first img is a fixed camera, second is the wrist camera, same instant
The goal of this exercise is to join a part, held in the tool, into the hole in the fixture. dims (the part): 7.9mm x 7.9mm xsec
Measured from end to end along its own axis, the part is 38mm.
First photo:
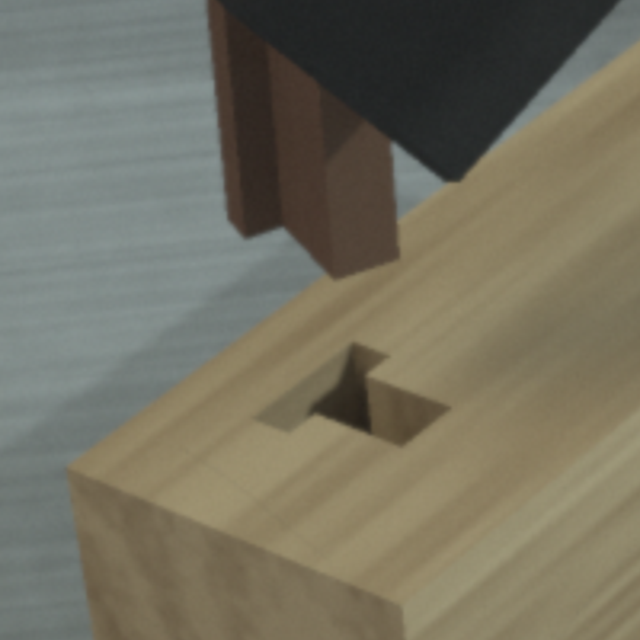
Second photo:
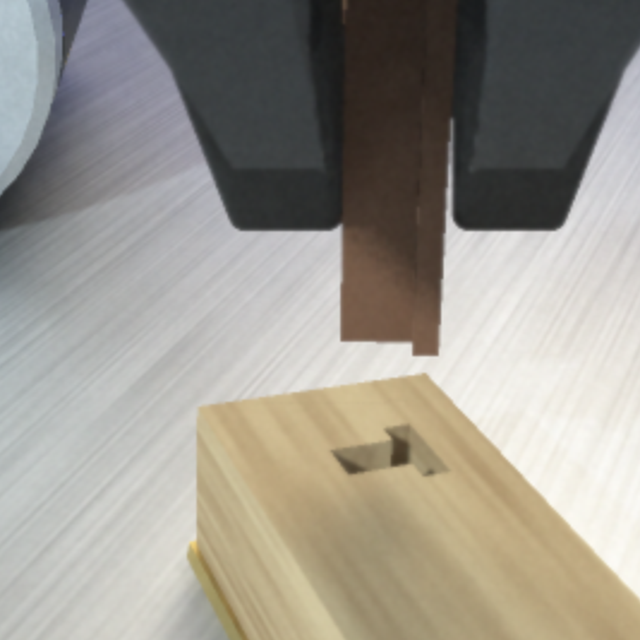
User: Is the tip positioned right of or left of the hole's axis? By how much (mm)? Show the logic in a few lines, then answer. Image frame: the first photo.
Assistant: Tip at (331, 233), hole at (364, 403)
Gap along the axis ≈ 11.0 mm
Pushed straight in, it lands at (352, 412)
Its miss has a component of 12.9 px left
Scale that way ≈ 19.18 px/mm
Offset = 12.9 / 19.18 = 0.7 mm
=> 0.7 mm left
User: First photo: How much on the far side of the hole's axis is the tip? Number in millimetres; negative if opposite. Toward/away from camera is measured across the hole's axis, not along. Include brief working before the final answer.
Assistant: The first photo: tip at (331, 233), hole at (364, 403)
The second photo: tip at (389, 332), hole at (385, 454)
Let g be the gap along the axis, d the offset away from the first photo's camera, and s the offset to the right in the first photo
s ≈ -0.7 mm
In the first photo it looks 8.7 mm out along the axis: 0.83 g + 0.56 d = 8.7
In the second photo it looks -0.4 mm across the axis (right is positive): 0.93 d - 0.37 s = -0.4
Solving: g = 11.0 mm, d = -0.7 mm
=> -0.7
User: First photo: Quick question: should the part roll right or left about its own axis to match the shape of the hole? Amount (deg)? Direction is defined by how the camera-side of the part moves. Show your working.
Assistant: Across its tip, its midline runs from (261, 256) to (401, 210)
Matched to the hole, that would run from (281, 269) to (380, 197)
So it's rolled about 24° left
=> 24 deg right
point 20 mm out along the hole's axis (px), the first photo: (326, 70)
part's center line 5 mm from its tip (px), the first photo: (324, 149)
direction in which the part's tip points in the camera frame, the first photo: [0.06, 0.79, 0.61]
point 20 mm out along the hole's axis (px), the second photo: (401, 234)
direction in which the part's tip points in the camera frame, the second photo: [-0.03, 0.89, 0.46]
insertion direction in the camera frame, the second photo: [-0.07, 0.90, 0.44]
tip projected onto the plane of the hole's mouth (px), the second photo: (381, 449)
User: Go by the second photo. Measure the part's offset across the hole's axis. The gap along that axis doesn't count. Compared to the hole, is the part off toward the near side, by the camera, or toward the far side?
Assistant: Toward the far side, 0.9 mm.
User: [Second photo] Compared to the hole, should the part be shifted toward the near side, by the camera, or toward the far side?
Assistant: Toward the near side, 0.9 mm.
